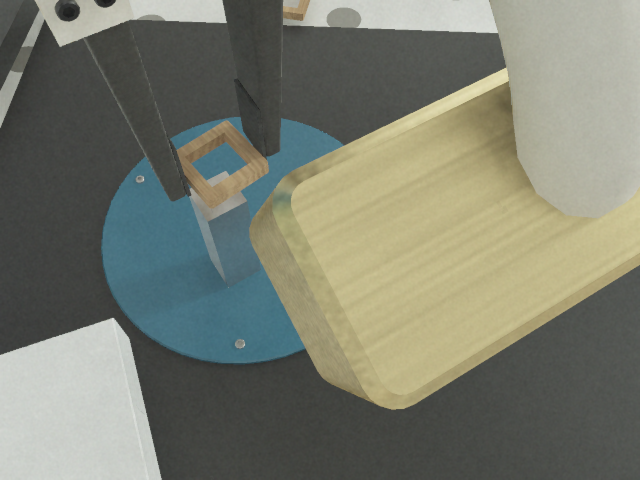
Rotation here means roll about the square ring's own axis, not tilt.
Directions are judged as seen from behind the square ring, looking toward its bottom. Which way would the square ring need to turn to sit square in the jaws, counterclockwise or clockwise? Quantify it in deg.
Clockwise, 9°

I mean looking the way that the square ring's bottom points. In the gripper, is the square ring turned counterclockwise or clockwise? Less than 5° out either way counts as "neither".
Counterclockwise

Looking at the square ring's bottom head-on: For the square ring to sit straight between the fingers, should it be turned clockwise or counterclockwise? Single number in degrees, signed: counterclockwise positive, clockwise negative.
9

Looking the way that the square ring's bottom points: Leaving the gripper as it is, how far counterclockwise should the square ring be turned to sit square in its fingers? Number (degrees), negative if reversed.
-9
